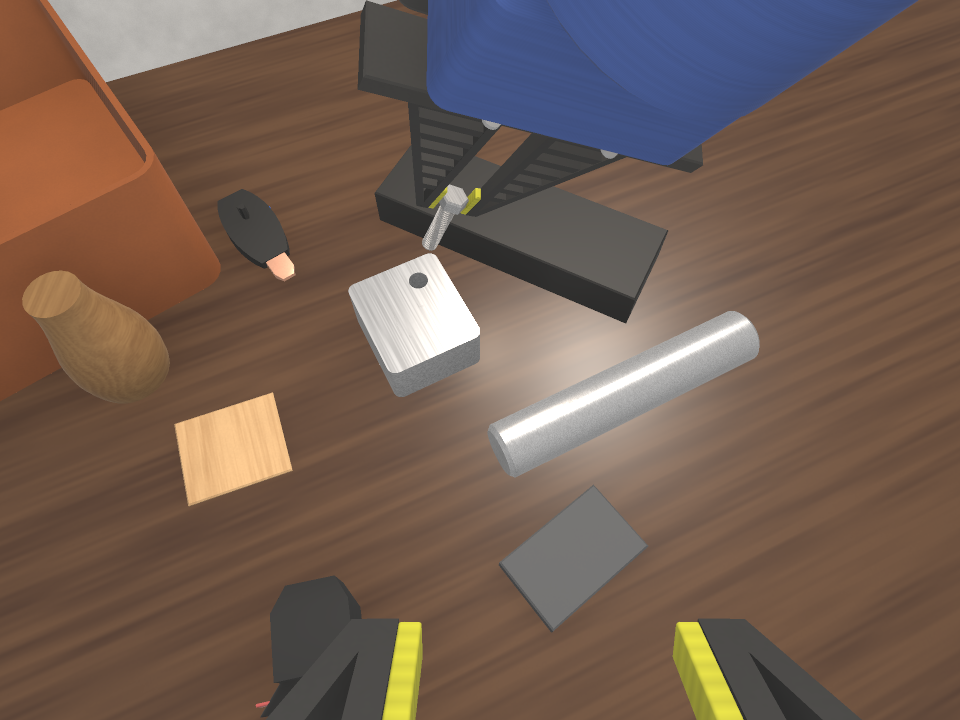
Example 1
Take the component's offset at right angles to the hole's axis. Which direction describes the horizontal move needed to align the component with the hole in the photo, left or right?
Left
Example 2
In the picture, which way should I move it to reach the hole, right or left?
left
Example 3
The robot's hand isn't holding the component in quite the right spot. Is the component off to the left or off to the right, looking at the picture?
It's off to the right.
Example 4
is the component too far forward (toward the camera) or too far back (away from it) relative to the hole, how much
too far back, 8.5 mm
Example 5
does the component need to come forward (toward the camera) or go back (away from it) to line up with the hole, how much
forward, 8.5 mm
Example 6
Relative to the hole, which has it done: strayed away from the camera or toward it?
away
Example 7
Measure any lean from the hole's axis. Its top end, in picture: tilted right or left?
right
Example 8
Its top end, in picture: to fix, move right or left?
left
